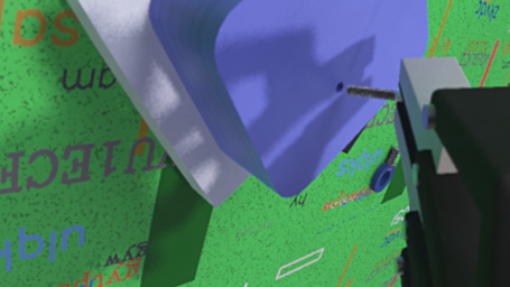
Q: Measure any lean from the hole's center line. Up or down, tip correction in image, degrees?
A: Up 19°

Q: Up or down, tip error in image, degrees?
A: Down 19°

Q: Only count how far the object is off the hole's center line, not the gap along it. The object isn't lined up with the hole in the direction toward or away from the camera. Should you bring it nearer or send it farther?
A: Nearer

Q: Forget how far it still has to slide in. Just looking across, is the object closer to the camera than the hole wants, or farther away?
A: farther away

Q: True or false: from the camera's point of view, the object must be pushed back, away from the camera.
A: False

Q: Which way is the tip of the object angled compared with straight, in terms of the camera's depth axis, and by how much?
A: Toward the camera, 6°
